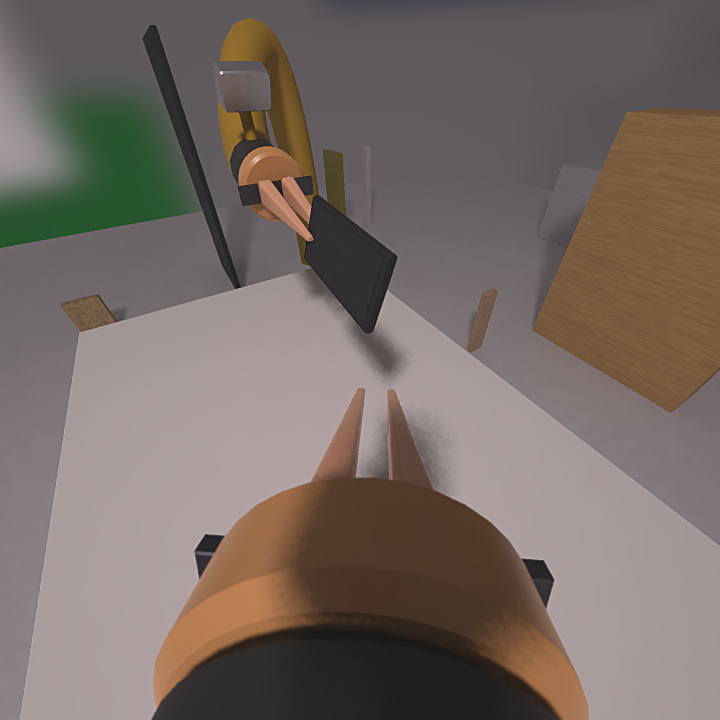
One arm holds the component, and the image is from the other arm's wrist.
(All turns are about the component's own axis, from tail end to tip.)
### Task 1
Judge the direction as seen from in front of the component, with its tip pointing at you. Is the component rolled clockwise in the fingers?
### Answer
yes
